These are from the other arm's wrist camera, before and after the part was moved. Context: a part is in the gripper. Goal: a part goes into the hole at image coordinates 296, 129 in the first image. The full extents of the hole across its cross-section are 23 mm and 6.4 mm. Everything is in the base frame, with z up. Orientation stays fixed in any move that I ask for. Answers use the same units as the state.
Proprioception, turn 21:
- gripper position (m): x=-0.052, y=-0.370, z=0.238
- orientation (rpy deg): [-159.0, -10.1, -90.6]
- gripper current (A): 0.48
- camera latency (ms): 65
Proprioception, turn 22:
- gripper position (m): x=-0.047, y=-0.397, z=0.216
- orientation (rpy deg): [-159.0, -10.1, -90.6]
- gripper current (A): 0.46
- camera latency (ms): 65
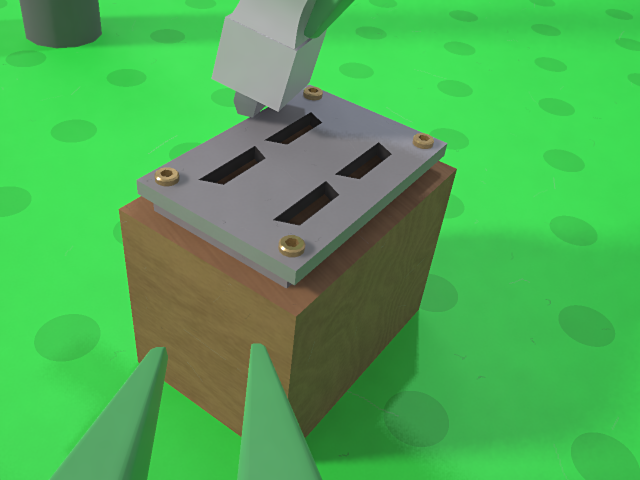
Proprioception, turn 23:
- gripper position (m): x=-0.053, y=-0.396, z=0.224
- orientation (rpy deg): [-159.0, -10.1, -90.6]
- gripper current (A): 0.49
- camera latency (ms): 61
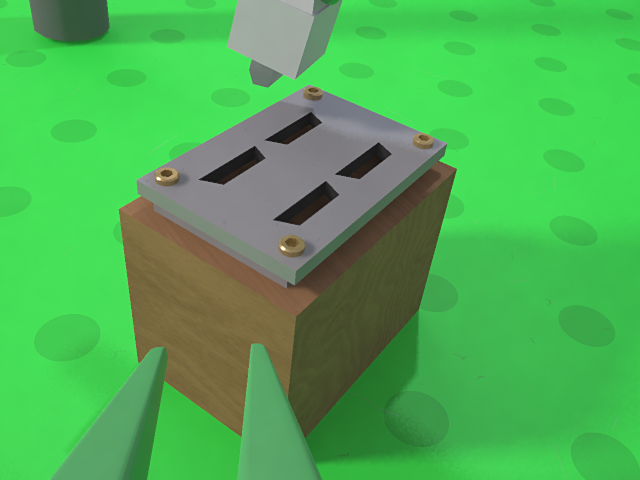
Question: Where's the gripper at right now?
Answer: x=-0.053, y=-0.396, z=0.224

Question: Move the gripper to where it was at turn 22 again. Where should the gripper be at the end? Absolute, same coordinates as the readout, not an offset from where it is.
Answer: x=-0.047, y=-0.397, z=0.216

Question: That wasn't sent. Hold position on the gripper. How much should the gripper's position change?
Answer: x=0.000, y=0.000, z=0.000
